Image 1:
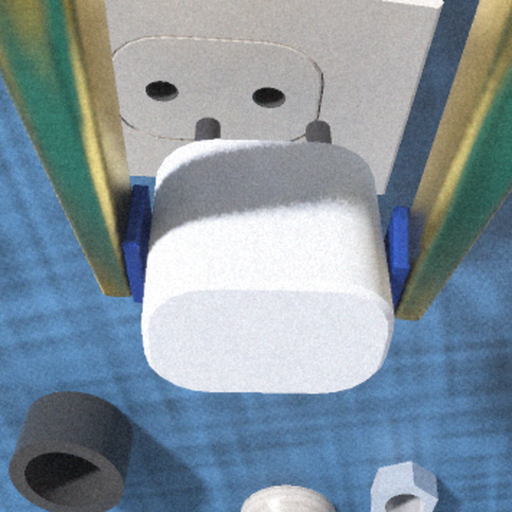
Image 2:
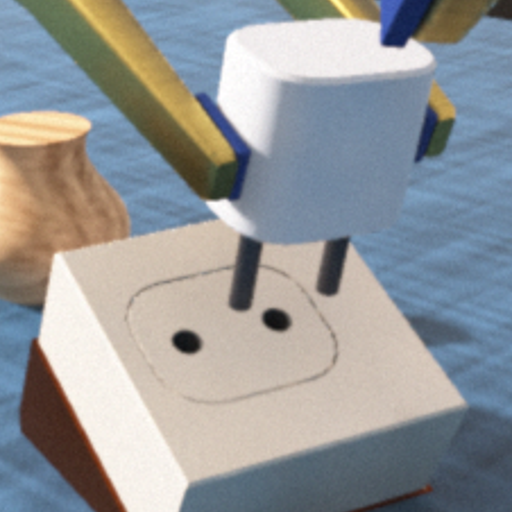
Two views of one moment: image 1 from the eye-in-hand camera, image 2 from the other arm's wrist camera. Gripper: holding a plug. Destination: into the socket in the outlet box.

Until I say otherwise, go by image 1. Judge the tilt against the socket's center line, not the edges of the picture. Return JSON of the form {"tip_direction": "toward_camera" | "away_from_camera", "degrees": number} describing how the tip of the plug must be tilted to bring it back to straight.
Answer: {"tip_direction": "toward_camera", "degrees": 16}

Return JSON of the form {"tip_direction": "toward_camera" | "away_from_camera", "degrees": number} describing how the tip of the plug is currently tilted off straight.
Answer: {"tip_direction": "away_from_camera", "degrees": 16}

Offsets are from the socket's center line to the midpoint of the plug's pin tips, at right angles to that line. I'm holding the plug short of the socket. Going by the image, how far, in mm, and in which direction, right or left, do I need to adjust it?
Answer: 9 mm, left

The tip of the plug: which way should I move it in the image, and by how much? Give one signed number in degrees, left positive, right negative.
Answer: -3°
